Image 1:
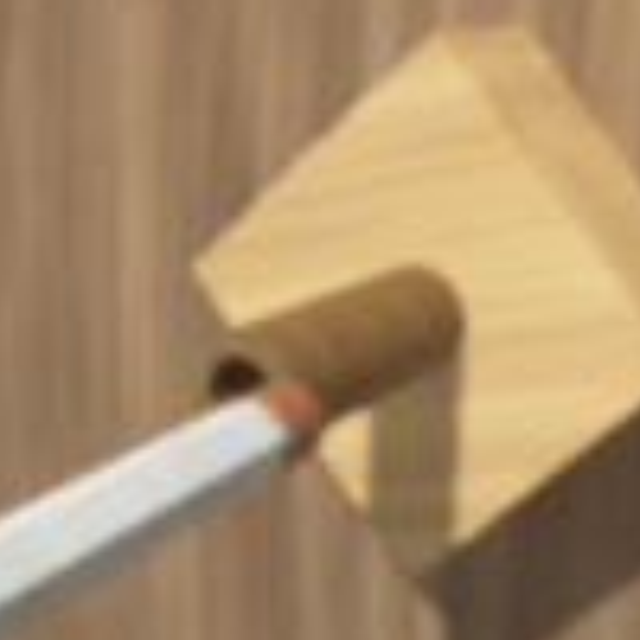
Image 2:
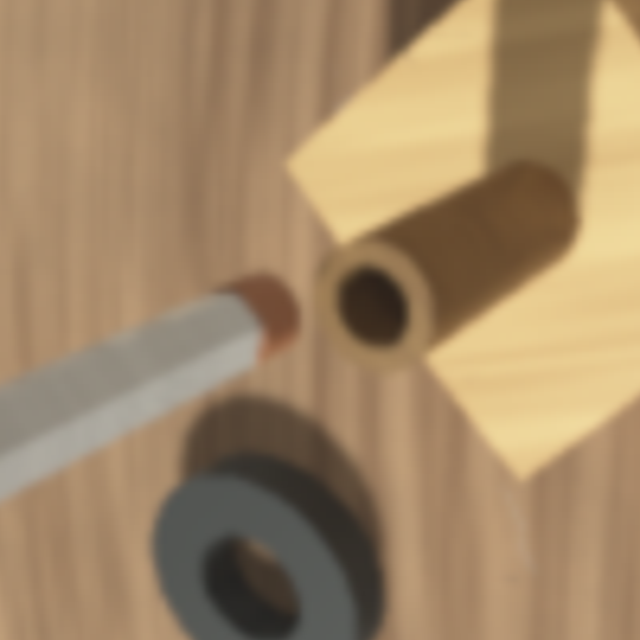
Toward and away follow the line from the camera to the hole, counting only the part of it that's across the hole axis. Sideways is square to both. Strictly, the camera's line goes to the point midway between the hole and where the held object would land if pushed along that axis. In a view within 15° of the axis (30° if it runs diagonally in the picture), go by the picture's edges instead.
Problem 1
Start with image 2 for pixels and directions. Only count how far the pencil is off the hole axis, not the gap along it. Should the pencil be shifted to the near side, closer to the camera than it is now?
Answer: Yes
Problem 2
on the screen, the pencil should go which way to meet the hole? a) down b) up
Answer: a
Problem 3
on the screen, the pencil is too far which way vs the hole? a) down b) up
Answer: b
